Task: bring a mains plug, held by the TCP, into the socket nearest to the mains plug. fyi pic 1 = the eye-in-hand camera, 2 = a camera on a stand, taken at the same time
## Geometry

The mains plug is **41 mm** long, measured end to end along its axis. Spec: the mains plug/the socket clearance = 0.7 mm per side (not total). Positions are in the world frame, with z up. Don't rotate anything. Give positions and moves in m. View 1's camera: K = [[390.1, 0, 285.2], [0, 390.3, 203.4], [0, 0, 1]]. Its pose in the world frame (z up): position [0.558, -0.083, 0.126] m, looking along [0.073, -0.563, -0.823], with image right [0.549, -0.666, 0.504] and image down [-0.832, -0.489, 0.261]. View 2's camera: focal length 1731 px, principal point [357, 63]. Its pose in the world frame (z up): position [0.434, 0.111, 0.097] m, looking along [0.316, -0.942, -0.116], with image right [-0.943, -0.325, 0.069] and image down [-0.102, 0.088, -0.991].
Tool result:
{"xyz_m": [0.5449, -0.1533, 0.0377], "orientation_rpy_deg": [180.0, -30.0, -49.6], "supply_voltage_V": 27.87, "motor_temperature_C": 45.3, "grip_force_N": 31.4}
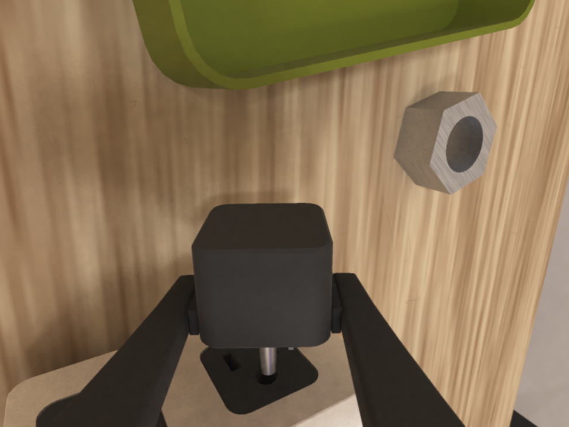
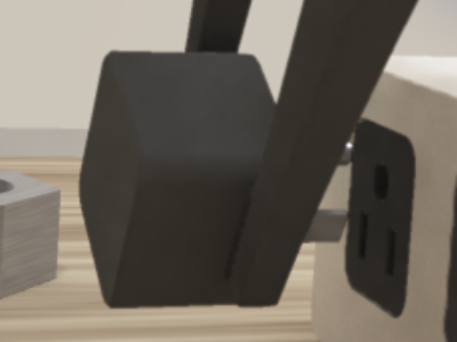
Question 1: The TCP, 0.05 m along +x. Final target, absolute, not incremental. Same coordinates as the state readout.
[0.5949, -0.1533, 0.0377]
